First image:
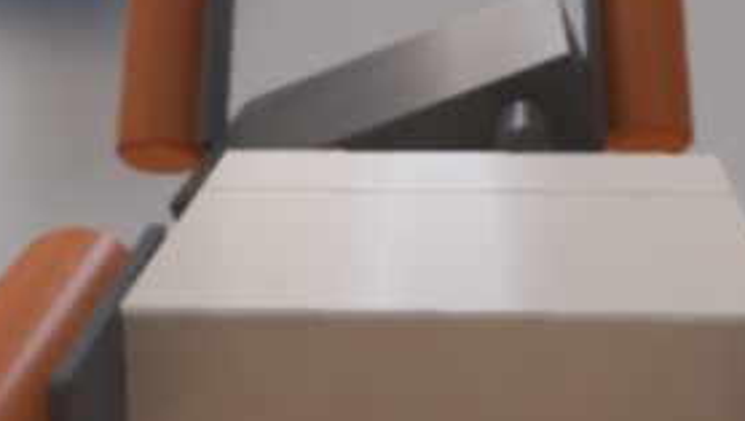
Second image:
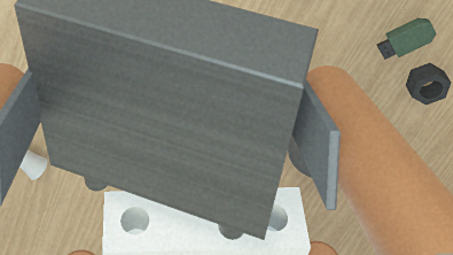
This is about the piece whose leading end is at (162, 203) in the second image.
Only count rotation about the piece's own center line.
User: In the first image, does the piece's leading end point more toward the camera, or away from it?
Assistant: toward
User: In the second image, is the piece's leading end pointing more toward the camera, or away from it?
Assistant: away
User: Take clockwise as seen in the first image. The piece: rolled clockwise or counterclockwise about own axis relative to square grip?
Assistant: counterclockwise
